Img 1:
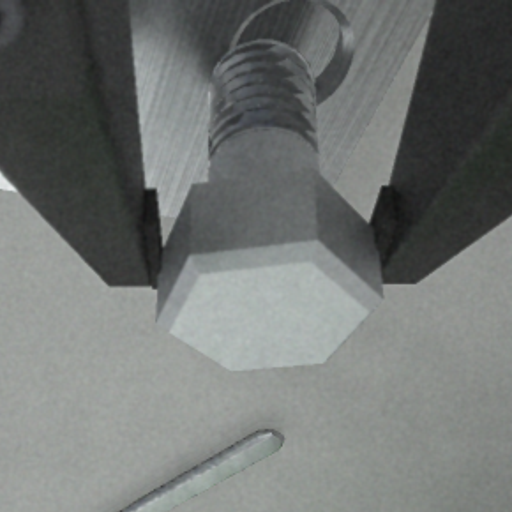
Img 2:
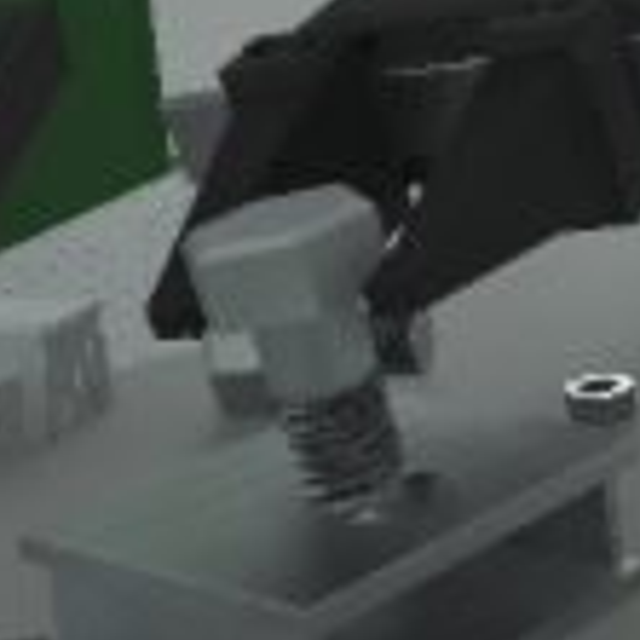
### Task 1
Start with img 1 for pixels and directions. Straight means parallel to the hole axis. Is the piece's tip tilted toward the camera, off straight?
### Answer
Yes.
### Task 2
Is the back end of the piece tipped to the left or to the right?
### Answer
left
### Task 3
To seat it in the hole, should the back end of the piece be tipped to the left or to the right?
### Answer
right
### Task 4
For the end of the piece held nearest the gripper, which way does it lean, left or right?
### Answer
left
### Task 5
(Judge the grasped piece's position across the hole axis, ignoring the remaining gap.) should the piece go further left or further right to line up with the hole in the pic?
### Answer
further right
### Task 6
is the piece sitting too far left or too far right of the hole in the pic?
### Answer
too far left
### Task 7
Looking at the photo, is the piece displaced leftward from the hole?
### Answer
Yes
